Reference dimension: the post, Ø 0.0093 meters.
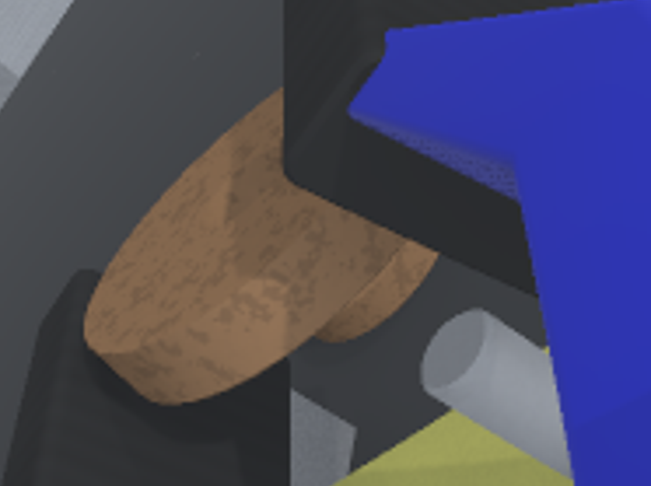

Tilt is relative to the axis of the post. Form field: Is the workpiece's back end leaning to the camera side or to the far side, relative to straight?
The back end leans 4° to the far side.
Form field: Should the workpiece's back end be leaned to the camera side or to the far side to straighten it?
The back end should be leaned 4° to the camera side.
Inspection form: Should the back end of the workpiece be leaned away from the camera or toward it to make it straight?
The back end should be leaned 4° toward the camera.
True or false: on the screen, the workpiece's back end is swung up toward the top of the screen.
True
